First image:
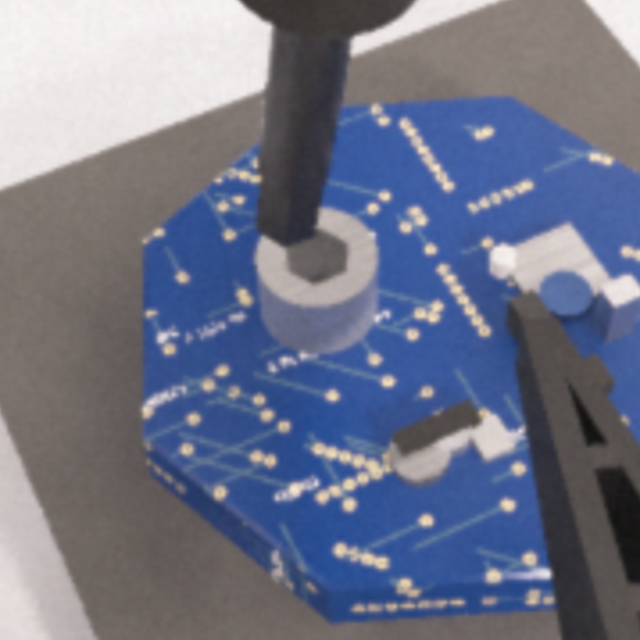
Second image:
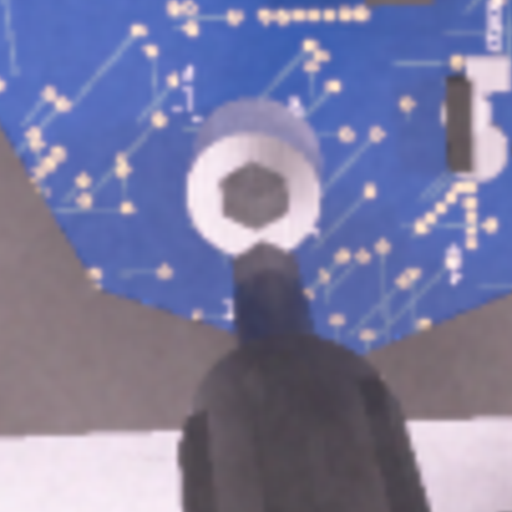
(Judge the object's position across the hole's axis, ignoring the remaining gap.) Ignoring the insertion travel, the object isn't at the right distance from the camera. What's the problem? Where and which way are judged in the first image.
It's too close to the camera.

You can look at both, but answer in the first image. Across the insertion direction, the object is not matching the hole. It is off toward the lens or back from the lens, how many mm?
Toward the lens, 2.7 mm.

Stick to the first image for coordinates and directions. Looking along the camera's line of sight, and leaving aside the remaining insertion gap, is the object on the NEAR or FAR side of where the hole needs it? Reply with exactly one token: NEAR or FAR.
NEAR

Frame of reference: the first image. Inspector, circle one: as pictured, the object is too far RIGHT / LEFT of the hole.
Left

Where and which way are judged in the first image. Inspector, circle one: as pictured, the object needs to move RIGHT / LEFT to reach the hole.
Right

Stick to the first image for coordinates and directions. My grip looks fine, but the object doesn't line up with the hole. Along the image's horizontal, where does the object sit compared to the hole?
To the left of it.

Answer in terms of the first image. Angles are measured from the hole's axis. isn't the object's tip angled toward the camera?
no

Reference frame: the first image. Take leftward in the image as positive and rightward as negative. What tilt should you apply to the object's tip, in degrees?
-7°

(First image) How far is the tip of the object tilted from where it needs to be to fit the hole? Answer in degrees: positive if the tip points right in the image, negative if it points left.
-7°

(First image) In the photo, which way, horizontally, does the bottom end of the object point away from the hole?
Left
